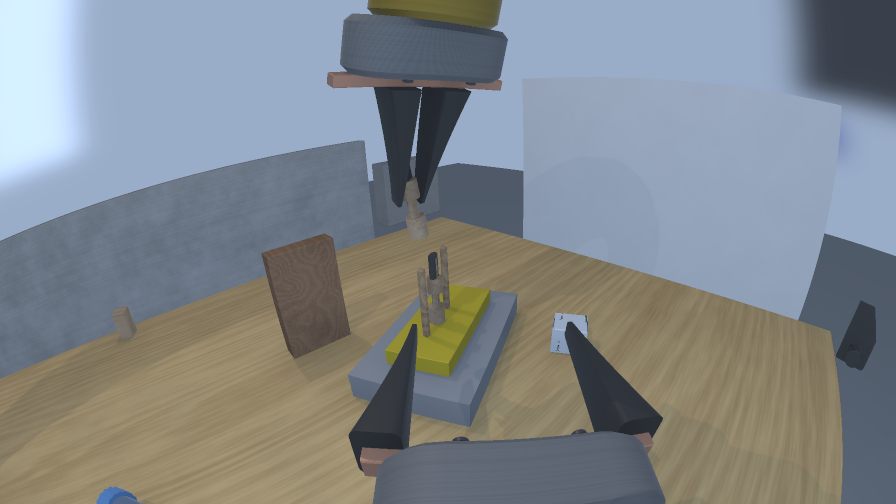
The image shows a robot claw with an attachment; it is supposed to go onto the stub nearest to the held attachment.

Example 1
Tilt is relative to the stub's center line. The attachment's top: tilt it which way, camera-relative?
Away from the camera.
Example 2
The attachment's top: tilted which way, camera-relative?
Toward the camera.
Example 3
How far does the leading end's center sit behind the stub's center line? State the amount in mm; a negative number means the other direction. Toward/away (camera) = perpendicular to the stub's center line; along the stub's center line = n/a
-1
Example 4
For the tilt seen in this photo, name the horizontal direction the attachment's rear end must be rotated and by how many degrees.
Right, 8°
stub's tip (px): [420, 268]
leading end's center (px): [419, 236]
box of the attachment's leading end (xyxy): [410, 231, 429, 240]
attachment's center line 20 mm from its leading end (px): [412, 204]
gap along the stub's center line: 21 mm
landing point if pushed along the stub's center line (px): [422, 269]
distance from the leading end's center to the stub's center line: 1 mm
